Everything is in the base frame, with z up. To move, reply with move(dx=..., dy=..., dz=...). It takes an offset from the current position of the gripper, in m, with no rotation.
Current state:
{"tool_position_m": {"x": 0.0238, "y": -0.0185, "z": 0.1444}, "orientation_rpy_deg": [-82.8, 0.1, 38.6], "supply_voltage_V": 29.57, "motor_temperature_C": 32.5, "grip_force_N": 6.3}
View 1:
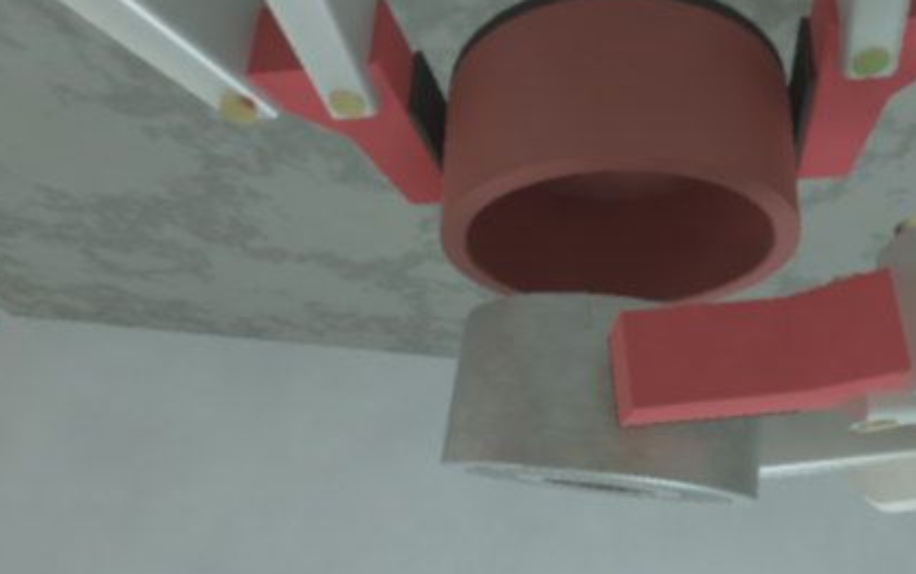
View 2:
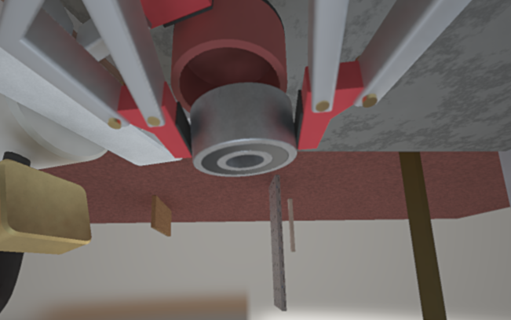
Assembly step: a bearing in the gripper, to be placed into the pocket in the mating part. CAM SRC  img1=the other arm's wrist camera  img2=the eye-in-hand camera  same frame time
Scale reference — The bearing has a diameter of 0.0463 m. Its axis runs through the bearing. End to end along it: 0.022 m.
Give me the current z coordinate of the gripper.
0.1444
